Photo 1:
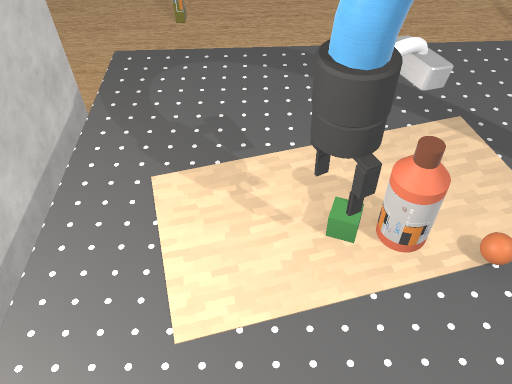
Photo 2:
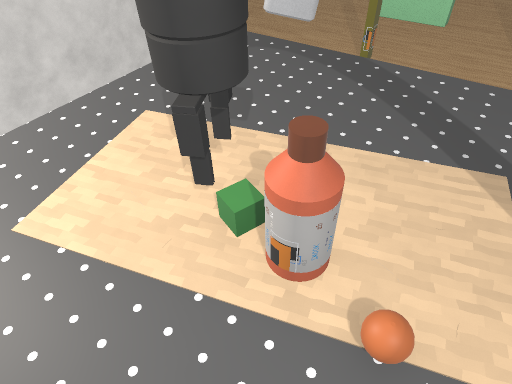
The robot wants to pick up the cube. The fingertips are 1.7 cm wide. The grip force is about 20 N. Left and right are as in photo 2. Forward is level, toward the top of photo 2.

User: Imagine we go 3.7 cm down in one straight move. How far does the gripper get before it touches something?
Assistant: All the way
